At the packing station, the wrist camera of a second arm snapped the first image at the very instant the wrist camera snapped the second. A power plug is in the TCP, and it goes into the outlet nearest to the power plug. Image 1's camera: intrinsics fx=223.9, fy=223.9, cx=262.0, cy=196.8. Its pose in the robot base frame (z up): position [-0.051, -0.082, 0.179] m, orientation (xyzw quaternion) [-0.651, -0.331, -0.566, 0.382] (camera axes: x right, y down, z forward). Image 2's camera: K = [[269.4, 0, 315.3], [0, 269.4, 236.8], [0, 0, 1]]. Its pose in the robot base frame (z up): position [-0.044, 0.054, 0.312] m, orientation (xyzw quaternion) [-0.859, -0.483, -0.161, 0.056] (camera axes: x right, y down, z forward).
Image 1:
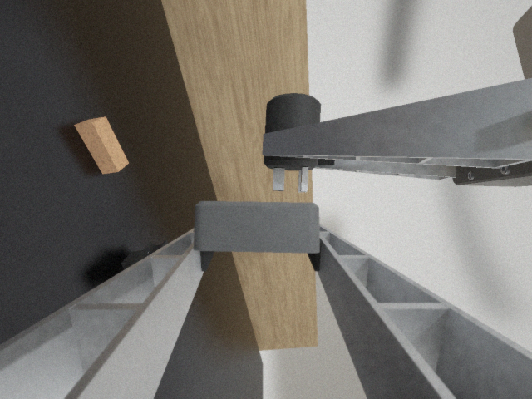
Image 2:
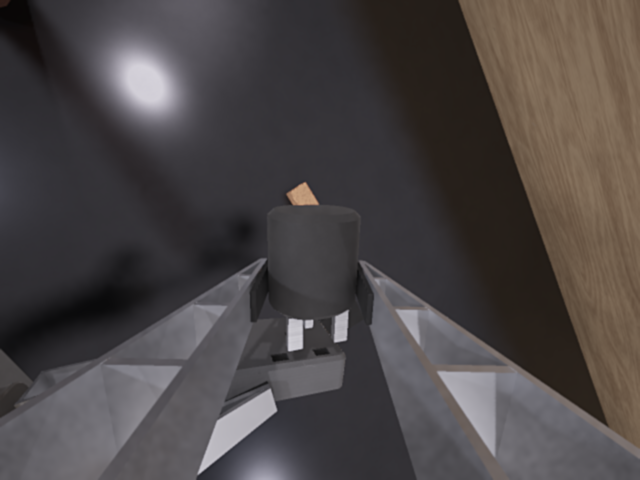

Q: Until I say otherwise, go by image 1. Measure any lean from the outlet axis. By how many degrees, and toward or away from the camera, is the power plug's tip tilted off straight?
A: 5 degrees, away from the camera.
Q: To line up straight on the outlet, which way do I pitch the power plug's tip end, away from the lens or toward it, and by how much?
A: Toward the lens, 5°
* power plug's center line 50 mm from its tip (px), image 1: [292, 121]
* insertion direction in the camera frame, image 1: [-0.02, 1.00, -0.08]
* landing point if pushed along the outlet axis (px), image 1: [288, 208]
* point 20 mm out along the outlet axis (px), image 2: [299, 309]
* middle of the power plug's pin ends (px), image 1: [288, 191]
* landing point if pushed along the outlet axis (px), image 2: [308, 354]
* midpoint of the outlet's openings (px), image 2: [295, 343]
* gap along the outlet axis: 12.0 mm
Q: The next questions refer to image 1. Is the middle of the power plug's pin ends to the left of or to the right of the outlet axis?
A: right
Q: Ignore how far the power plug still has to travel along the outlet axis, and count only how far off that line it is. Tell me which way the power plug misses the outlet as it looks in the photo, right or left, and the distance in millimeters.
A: Right, 9.9 millimeters
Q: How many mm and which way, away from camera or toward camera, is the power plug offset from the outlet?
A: 4.4 mm away from the camera.
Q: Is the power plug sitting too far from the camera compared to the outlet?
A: Yes
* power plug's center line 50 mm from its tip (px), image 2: [313, 235]
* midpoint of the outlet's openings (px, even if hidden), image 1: [274, 207]
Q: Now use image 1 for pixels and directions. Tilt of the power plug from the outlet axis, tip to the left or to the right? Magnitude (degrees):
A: left, 3 degrees
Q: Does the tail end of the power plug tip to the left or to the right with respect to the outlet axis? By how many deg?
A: right, 3 degrees
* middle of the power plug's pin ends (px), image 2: [311, 332]
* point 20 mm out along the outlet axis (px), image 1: [274, 179]
